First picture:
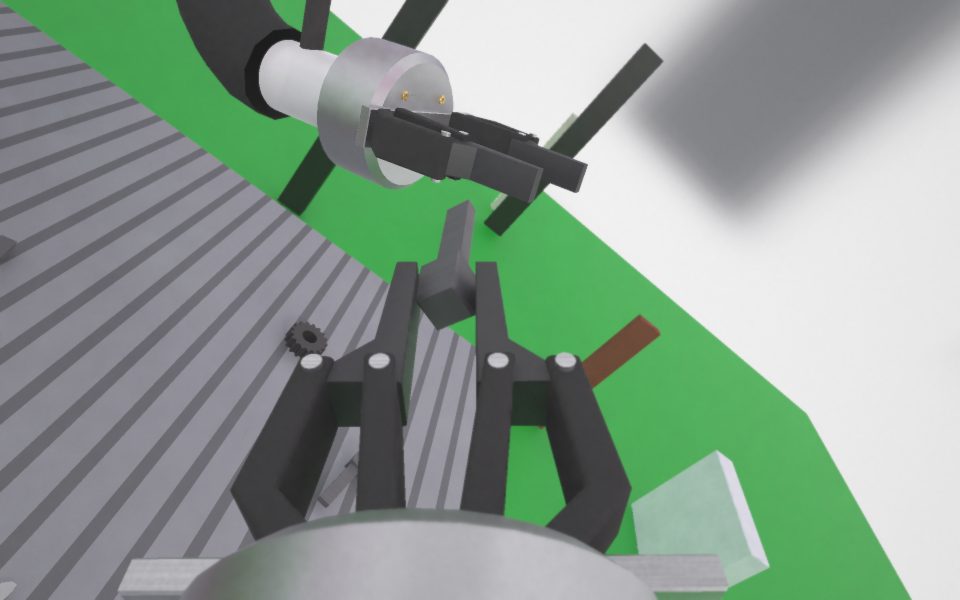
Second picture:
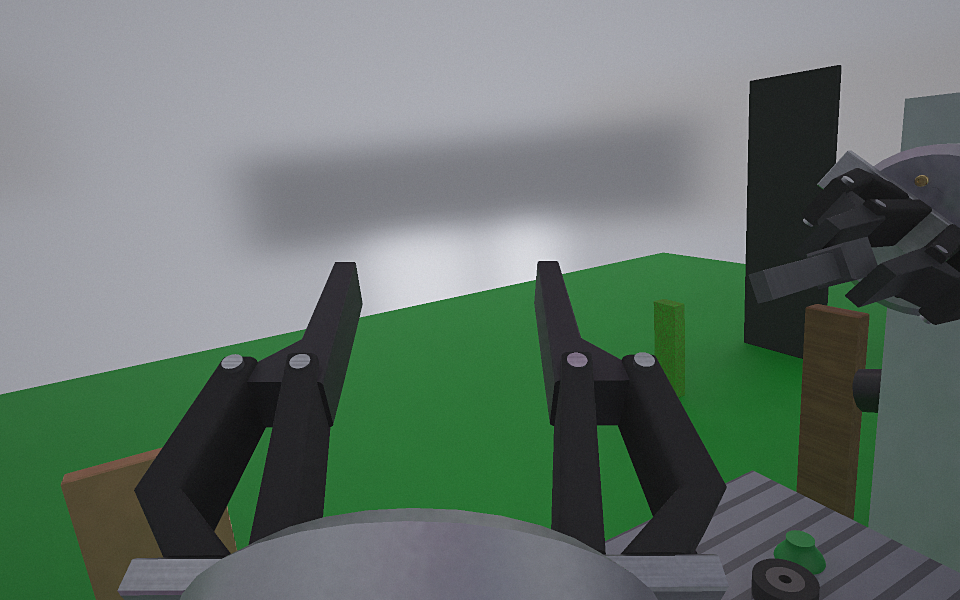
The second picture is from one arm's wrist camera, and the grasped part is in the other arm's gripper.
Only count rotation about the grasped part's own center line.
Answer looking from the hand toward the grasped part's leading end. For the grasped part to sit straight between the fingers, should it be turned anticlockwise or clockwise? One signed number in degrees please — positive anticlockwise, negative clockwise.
-29
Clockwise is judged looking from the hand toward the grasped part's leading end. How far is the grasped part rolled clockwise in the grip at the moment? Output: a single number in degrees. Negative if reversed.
-29
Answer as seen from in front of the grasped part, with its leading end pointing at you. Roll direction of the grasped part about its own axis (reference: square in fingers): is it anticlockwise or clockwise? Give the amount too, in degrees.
Clockwise, 29°
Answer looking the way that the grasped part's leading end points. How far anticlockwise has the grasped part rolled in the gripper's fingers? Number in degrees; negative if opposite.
29
